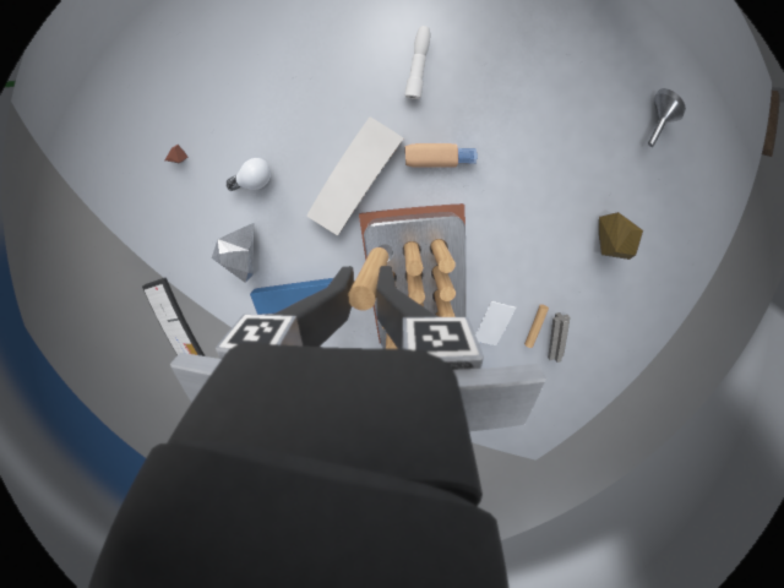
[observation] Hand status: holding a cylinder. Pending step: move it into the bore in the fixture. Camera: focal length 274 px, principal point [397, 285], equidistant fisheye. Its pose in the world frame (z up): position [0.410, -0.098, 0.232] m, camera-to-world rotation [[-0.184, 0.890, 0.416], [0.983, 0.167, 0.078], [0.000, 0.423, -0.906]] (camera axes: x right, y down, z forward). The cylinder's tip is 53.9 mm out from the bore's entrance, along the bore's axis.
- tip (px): [378, 256]
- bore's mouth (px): [384, 252]
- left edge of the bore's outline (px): [376, 251]
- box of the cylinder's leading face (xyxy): [369, 247, 388, 265]
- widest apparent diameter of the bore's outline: 16 px
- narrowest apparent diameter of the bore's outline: 15 px
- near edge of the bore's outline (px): [385, 245]
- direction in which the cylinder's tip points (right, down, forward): [0.07, -0.42, 0.90]
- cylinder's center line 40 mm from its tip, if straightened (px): [372, 290]
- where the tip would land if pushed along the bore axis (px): [383, 232]
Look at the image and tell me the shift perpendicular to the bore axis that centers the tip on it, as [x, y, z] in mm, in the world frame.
[15.4, 3.1, 0.0]
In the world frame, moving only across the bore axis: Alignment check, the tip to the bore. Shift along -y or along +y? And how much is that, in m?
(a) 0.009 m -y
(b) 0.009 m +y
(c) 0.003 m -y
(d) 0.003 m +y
d
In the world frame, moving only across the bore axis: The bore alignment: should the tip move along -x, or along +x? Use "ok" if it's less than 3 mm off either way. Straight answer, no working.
+x
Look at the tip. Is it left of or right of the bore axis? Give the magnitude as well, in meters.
left, 0.003 m
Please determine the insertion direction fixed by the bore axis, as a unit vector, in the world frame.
[0.00, 0.00, -1.00]
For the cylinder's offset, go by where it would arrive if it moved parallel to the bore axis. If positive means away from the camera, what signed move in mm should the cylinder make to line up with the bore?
+15 mm
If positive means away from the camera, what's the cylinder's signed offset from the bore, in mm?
-15 mm
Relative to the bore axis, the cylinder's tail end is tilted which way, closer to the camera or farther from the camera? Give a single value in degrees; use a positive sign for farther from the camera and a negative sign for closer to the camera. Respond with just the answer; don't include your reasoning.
1
